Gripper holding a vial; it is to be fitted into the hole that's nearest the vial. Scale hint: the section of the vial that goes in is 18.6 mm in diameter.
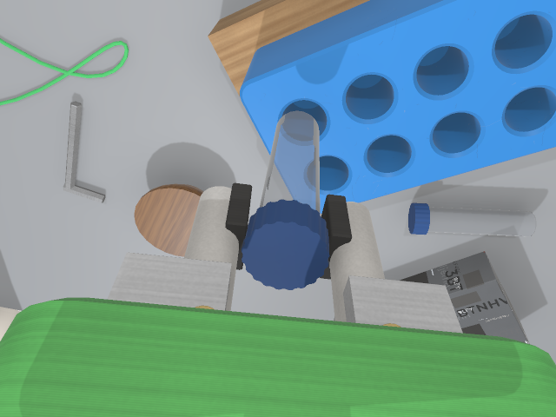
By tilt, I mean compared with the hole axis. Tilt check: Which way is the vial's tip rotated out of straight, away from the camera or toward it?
The tip is rotated 6° away from the camera.

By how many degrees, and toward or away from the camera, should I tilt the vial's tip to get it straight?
6 degrees, toward the camera.

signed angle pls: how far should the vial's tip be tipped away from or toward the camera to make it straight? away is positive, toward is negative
-6°

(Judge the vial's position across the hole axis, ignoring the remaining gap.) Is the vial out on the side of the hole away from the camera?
No

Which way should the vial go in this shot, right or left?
It should go right.

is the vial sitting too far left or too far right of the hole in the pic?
too far left
